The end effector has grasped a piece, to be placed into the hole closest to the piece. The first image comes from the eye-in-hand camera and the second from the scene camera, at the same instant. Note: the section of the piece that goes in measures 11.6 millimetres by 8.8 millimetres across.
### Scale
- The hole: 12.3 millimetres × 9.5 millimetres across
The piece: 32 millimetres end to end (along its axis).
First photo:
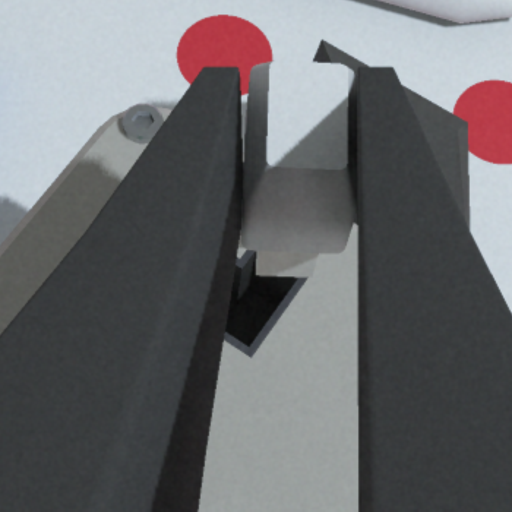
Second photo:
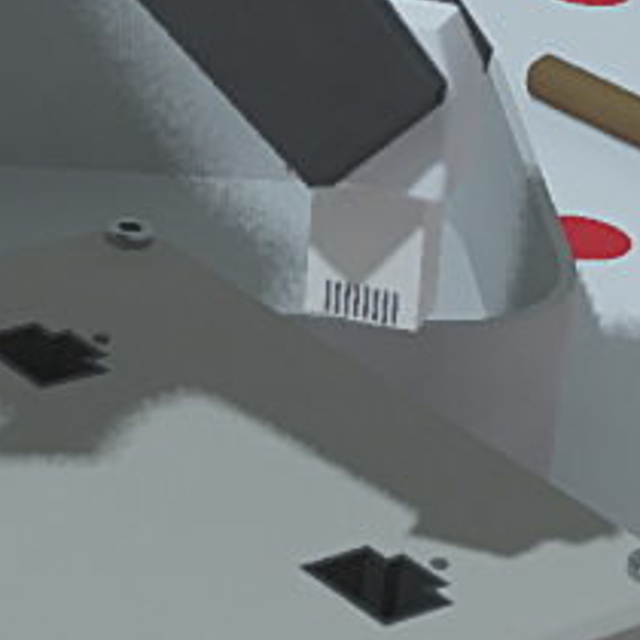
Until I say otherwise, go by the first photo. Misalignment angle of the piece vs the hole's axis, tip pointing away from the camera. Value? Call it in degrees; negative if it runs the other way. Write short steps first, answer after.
If it were straight, the piece would be seen about 24° from end-on
It's seen about 21° from end-on
Its back end leans 24 - 21 = 3° toward the camera, so its tip points away from the camera
So: 3

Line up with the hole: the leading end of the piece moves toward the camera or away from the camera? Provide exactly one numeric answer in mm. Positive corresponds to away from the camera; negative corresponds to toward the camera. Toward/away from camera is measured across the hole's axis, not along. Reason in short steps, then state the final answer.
The first photo: tip at [285, 230], hole at [252, 298]
The second photo: tip at [370, 310], hole at [376, 585]
Let g be the gap along the axis, d the offset away from the first photo's camera, and s the offset to the right in the first photo
s ≈ 2.5 mm
In the first photo it looks 8.5 mm out along the axis: 0.36 g + 0.93 d - 0.02 s = 8.5
In the second photo it looks 27.5 mm out along the axis: 0.87 g - 0.19 d - 0.45 s = 27.5
Solving: g = 32.2 mm, d = -3.3 mm
So: 3.3

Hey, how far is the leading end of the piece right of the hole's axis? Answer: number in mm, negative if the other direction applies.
2.5

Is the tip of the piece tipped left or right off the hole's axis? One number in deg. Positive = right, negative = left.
0

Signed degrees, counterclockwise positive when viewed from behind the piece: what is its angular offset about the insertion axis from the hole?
+32

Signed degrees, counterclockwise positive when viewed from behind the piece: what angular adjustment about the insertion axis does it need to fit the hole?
-32

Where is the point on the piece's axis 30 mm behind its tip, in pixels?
[306, 124]

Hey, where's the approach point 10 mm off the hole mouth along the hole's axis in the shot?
[256, 271]

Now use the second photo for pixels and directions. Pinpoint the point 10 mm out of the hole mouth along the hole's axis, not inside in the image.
[386, 502]

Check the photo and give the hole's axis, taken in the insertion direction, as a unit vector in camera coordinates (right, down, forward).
[-0.17, 0.89, 0.42]

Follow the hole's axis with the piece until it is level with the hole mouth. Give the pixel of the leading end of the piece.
[338, 586]

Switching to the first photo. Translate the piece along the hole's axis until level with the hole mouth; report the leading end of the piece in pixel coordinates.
[266, 322]

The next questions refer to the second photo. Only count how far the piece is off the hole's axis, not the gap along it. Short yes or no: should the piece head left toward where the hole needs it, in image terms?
No
